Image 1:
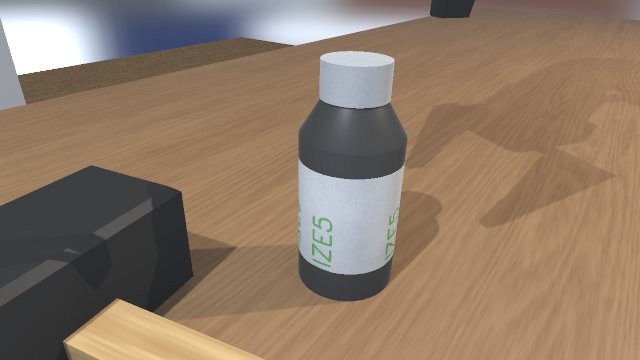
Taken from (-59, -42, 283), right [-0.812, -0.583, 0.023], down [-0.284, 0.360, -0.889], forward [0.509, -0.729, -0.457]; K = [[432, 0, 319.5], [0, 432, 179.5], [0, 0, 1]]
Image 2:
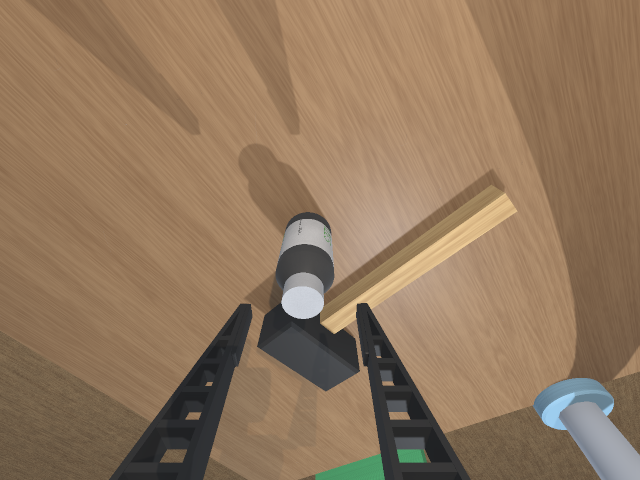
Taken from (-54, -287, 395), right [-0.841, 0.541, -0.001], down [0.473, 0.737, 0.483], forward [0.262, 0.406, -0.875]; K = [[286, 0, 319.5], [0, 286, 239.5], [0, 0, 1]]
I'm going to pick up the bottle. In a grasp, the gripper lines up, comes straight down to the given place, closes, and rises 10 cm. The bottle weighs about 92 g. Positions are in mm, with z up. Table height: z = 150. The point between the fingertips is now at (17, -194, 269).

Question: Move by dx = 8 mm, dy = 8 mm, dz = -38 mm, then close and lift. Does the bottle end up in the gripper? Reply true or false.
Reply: true

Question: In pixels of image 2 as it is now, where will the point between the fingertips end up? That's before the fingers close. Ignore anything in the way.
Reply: (304, 283)
